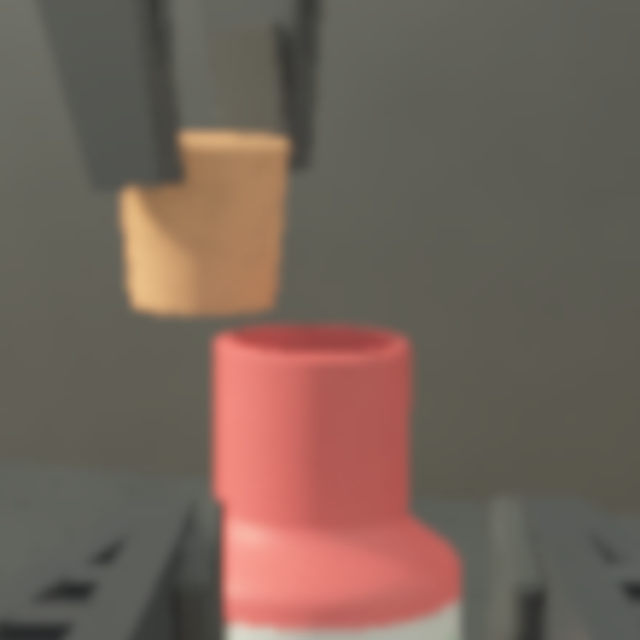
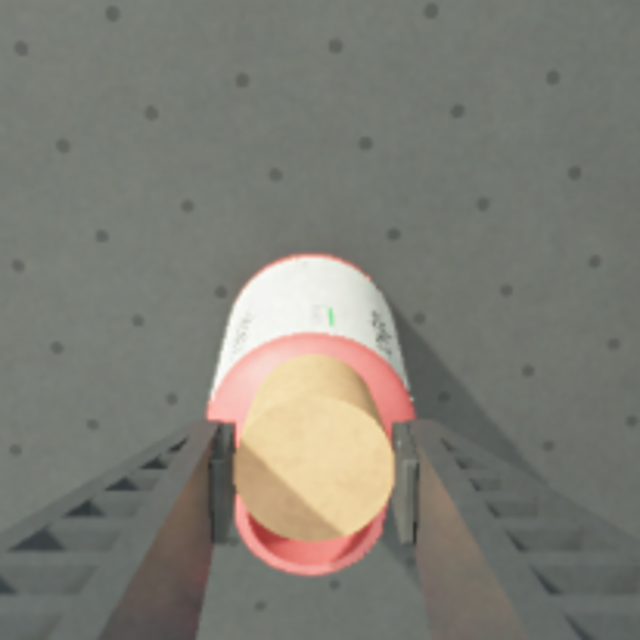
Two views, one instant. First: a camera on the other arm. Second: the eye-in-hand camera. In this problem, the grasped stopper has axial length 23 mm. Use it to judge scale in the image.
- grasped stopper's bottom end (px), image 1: (203, 302)
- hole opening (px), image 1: (314, 340)
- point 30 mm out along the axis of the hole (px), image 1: (318, 123)
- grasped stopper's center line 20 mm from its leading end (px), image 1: (204, 162)
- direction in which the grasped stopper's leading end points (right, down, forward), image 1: [-0.02, 0.96, 0.28]
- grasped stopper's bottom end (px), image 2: (313, 412)
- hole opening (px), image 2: (310, 510)
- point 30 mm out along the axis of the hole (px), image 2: (310, 602)
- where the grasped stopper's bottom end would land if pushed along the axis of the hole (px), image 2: (313, 405)
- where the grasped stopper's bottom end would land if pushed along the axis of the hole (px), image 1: (203, 324)

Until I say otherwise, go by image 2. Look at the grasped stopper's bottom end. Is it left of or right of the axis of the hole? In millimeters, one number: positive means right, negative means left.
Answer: 1

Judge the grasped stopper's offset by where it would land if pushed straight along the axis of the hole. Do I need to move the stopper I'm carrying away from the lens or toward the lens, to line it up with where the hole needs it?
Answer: I need to move it away from the lens.

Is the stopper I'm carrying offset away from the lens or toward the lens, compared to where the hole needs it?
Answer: It's offset toward the lens.
